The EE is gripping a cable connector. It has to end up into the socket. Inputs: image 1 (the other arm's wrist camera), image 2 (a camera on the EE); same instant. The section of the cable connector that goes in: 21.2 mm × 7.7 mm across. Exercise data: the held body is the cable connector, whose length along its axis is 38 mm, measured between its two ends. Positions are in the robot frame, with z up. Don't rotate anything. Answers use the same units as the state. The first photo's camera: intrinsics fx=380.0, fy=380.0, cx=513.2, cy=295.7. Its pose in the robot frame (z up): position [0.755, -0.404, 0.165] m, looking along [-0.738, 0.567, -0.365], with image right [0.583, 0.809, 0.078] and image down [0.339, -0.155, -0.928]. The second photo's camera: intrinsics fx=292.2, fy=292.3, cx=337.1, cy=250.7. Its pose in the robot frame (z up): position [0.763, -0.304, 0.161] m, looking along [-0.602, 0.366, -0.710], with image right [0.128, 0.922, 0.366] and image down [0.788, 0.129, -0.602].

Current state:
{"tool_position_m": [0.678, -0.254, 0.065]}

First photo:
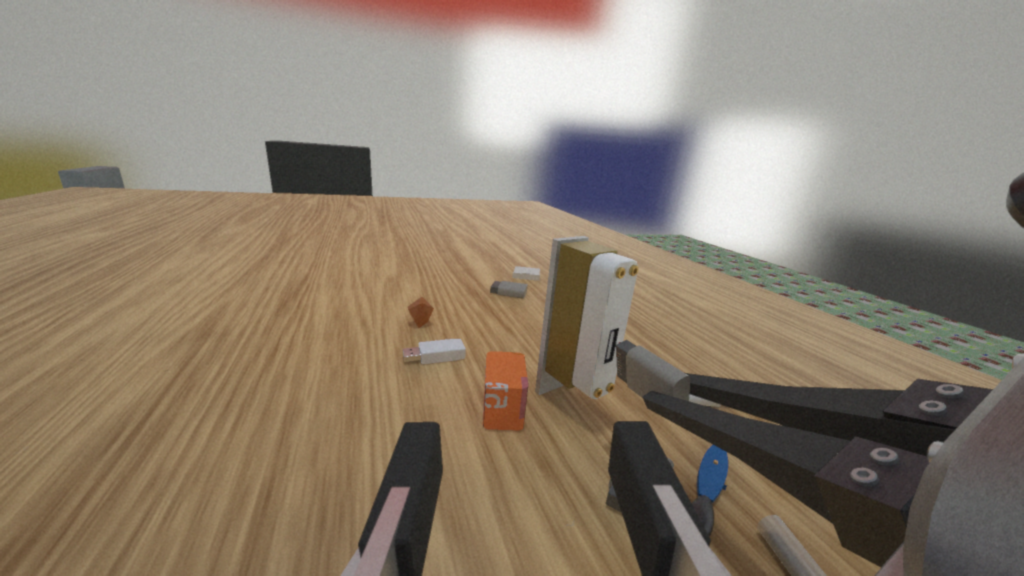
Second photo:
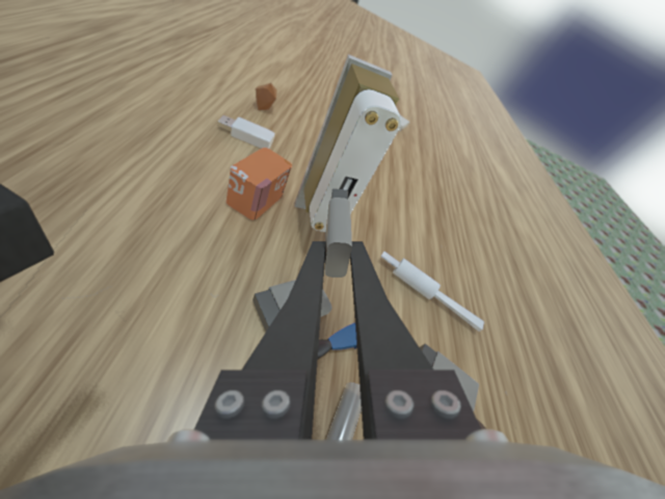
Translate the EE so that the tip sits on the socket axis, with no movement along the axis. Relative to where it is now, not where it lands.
[0.000, 0.006, 0.000]
